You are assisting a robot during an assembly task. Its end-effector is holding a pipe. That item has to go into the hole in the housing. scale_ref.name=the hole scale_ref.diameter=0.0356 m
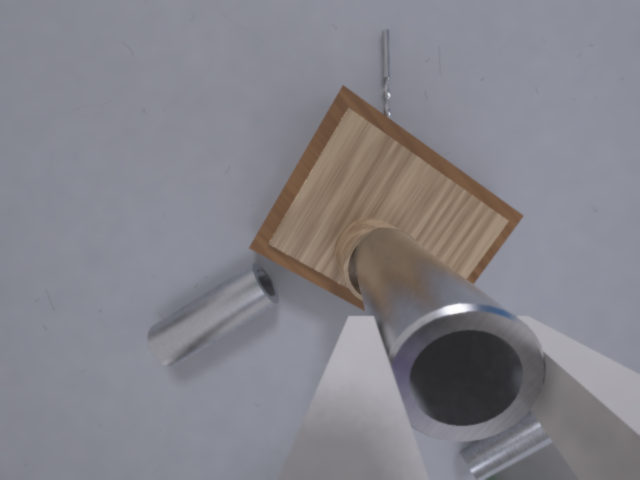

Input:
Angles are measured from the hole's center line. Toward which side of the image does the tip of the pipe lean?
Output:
Right
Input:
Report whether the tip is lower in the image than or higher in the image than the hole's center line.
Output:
Higher
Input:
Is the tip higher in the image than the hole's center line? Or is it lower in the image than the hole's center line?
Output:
Higher
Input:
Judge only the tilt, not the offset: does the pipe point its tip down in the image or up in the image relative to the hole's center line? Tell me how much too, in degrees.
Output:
0°
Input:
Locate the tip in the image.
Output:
[385, 260]
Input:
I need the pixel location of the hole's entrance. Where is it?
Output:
[383, 267]
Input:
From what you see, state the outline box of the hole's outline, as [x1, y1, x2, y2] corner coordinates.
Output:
[348, 232, 419, 300]
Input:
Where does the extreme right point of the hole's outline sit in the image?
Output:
[419, 266]
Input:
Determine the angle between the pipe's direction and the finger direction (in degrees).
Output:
9°
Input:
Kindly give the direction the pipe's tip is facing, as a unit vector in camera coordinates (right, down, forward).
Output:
[0.04, -0.22, 0.98]
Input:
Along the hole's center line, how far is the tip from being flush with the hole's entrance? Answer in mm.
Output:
2 mm
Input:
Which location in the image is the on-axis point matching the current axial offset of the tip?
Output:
[385, 269]
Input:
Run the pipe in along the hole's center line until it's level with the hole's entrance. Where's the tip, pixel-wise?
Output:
[384, 258]
